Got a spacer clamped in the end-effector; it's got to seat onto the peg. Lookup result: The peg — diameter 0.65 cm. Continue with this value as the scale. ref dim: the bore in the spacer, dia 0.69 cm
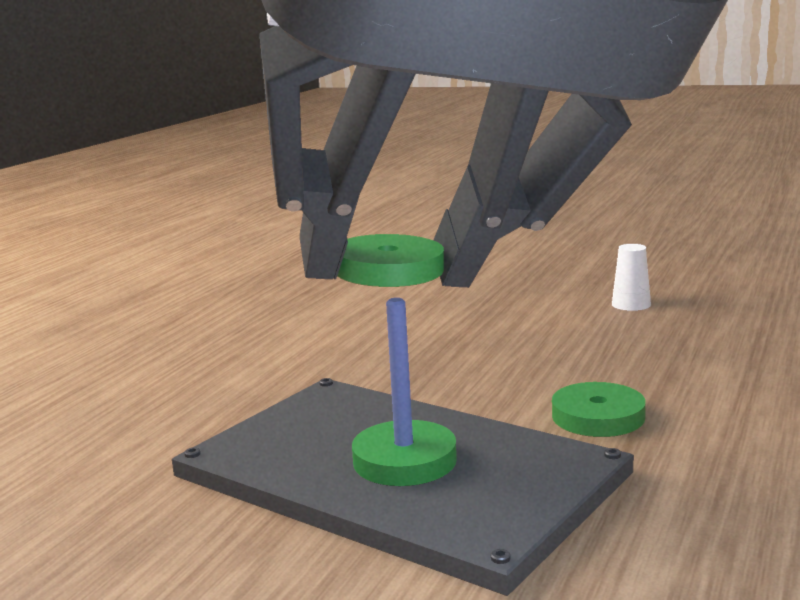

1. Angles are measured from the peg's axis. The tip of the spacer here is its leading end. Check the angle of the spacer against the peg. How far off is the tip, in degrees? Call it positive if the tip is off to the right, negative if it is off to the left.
-4°
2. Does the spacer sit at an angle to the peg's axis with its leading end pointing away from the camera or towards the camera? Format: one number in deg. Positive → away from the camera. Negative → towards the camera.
+1
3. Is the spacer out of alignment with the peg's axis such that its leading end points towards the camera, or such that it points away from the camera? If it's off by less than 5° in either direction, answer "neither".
neither
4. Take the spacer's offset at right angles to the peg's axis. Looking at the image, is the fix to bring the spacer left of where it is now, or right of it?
The fix is to bring it right.
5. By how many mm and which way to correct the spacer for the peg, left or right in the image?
1.9 mm right
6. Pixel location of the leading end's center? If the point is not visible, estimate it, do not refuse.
(388,270)
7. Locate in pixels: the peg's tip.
(395,299)
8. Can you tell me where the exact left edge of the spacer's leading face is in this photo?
(332,270)
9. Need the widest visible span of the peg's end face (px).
14
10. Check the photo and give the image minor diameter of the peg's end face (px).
4
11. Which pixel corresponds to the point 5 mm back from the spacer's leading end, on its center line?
(388,255)
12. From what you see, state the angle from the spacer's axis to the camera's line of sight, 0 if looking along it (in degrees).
73
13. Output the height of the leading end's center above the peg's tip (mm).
10.6
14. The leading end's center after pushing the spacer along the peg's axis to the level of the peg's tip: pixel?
(389,300)
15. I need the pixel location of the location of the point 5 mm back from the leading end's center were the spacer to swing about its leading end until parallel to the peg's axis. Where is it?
(387,255)
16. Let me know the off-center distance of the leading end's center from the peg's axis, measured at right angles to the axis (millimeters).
2.0
